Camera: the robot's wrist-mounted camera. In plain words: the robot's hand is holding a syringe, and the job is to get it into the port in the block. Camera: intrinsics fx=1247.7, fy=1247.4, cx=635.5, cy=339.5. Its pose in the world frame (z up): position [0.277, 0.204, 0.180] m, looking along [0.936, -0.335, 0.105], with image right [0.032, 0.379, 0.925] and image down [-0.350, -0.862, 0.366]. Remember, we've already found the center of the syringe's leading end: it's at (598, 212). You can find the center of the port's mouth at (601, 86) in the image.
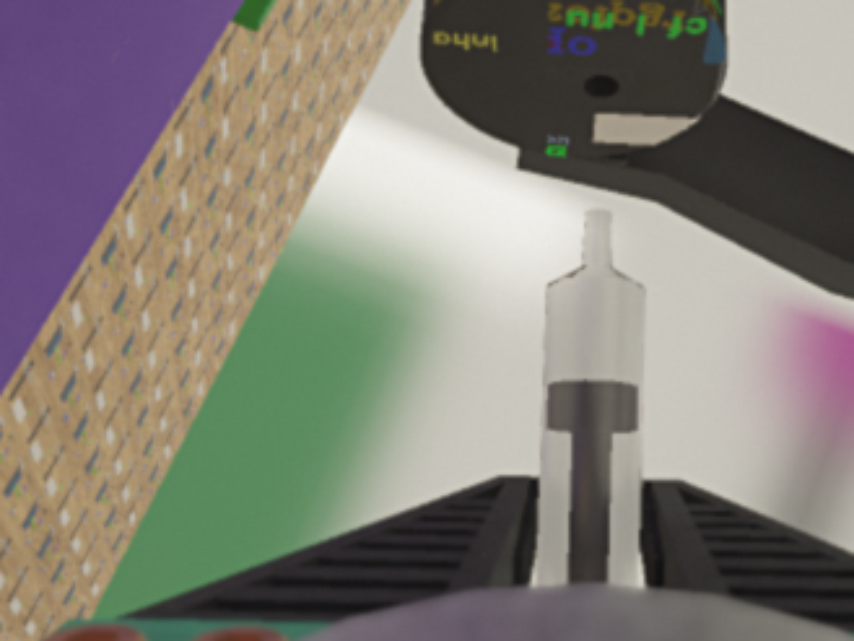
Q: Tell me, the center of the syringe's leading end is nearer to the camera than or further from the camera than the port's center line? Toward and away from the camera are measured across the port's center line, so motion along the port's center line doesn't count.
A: further
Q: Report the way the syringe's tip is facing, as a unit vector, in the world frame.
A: [0.51, 0.80, -0.32]
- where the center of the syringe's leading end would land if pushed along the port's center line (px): (601, 98)
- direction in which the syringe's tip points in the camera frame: [0.02, -0.98, 0.18]
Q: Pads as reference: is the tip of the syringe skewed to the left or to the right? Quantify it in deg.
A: 0°
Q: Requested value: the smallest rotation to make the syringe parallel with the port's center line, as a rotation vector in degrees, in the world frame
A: [-1, -5, -15]
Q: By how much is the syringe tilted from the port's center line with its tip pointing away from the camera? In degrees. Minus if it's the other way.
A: -16
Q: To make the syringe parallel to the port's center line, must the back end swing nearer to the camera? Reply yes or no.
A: yes
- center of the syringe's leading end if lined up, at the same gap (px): (598, 201)
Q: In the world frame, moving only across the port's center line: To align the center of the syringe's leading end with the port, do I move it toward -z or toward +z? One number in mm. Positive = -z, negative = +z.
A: 0.7
